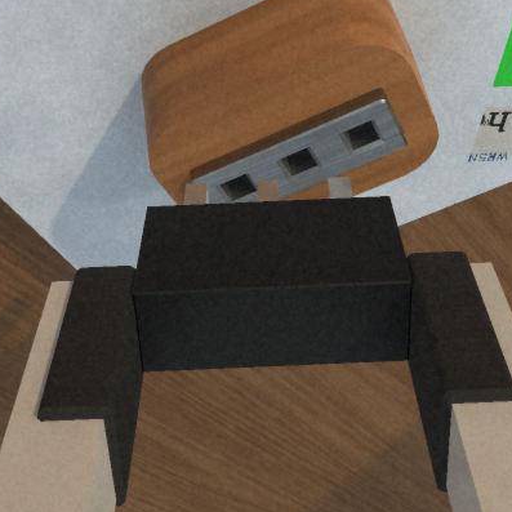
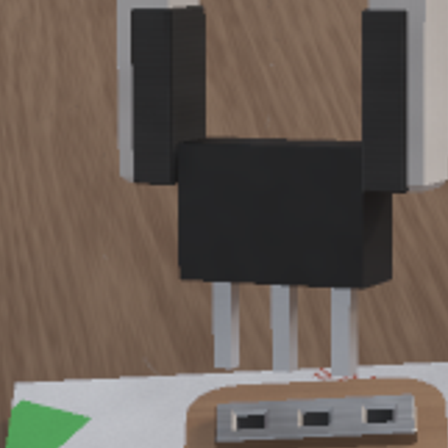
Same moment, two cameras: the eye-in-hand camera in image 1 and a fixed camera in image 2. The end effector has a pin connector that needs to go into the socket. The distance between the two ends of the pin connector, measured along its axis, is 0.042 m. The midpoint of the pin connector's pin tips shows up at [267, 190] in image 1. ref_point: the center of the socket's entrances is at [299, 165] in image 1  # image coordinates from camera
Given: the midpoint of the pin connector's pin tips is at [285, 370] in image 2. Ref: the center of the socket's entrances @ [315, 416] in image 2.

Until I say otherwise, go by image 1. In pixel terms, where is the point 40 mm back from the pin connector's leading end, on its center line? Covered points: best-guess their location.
[273, 319]

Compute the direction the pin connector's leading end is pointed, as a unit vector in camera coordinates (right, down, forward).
[-0.02, -0.53, 0.85]

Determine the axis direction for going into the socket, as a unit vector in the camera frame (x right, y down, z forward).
[-0.14, -0.79, 0.60]

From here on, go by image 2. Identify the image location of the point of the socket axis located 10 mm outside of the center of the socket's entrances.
[312, 370]

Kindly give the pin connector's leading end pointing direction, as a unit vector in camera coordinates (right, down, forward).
[0.02, 0.97, 0.23]

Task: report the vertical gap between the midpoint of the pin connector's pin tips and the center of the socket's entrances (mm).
7.3 mm

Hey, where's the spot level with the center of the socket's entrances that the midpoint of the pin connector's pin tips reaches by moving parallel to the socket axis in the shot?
[287, 403]

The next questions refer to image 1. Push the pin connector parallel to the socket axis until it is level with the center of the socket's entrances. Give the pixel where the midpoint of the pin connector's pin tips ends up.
[262, 159]

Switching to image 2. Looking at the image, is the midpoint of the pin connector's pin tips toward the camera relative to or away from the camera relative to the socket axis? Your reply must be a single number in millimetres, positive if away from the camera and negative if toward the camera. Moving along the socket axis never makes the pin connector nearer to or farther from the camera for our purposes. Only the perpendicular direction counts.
5.0

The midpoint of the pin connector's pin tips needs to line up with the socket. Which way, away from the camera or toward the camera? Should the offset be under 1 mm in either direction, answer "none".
Toward

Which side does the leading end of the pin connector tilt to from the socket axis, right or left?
Left

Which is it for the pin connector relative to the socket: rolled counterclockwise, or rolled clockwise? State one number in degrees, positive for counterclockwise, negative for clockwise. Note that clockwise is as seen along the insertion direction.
-24

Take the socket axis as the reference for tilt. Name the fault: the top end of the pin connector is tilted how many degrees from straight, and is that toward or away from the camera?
22 degrees away from the camera

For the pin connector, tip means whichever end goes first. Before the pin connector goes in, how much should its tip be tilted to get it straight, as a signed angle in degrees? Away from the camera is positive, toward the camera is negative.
+22°

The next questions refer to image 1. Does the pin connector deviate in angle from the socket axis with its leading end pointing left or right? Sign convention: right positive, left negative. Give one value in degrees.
3

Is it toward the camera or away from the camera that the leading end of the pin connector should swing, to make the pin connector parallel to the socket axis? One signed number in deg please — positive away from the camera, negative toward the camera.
-22

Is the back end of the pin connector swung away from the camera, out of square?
No
